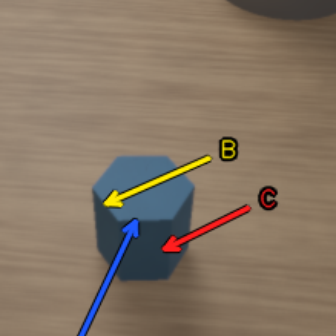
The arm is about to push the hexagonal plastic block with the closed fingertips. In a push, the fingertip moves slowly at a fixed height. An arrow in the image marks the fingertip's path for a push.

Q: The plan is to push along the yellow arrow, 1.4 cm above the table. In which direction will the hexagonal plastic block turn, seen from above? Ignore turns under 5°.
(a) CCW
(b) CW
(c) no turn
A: a

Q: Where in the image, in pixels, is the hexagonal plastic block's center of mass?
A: (143, 219)

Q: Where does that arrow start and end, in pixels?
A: From (208, 158) to (106, 203)
